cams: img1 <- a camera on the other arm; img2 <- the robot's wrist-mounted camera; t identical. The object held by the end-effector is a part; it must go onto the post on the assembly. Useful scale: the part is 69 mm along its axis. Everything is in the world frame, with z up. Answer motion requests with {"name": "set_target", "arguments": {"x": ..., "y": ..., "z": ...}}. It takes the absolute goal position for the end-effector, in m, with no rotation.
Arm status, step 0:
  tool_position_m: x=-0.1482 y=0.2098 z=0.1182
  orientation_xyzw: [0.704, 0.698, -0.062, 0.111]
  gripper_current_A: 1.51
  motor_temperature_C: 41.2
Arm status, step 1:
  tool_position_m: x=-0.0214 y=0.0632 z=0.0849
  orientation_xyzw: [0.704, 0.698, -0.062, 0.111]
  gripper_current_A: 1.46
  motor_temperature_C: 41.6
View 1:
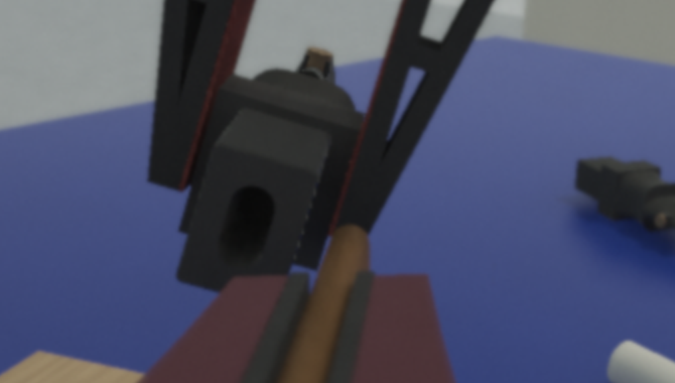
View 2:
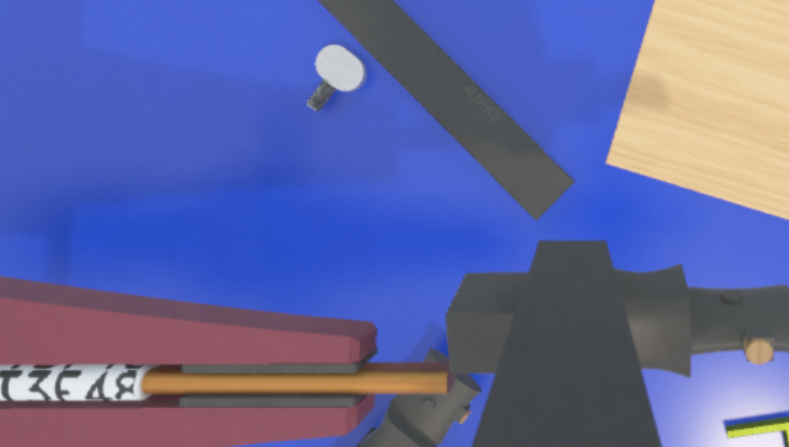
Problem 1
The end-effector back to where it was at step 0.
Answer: {"name": "set_target", "arguments": {"x": -0.1482, "y": 0.2098, "z": 0.1182}}
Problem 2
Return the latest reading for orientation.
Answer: [0.704, 0.698, -0.062, 0.111]
